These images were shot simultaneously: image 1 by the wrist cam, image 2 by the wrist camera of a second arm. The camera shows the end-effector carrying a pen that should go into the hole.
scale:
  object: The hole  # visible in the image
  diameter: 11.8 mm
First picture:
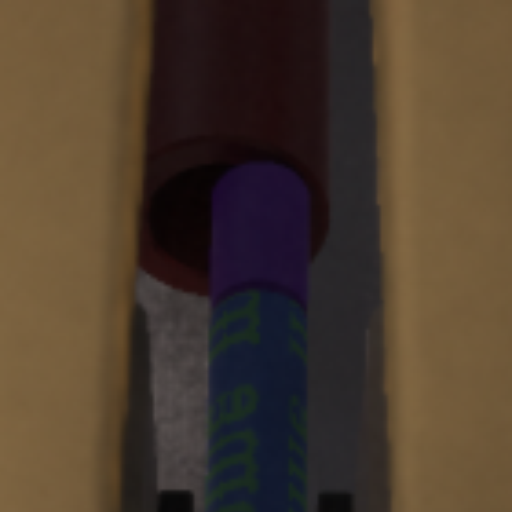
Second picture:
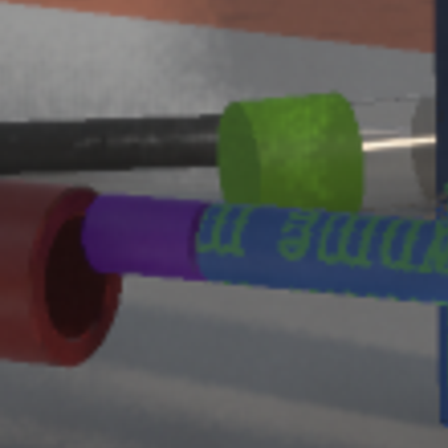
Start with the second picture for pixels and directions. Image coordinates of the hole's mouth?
(79, 276)
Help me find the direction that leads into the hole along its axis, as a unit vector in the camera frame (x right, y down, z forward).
[-0.88, -0.11, 0.46]
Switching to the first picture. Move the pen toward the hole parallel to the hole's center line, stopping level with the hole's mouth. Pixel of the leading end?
(260, 188)
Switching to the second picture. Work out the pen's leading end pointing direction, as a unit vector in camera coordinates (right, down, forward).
[-0.88, -0.11, 0.46]
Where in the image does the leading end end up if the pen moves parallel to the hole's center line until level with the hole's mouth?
(94, 231)
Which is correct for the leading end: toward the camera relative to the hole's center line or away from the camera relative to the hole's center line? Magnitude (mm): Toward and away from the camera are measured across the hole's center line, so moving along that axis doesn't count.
Away, 2.0 mm
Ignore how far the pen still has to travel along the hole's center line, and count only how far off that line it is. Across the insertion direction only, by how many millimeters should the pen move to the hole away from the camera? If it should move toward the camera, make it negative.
-2.0 mm
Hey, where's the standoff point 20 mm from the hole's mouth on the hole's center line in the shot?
(264, 294)
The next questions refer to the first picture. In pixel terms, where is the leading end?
(260, 189)
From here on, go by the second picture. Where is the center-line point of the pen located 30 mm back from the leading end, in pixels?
(377, 256)
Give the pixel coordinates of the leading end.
(95, 231)
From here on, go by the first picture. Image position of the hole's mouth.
(221, 223)
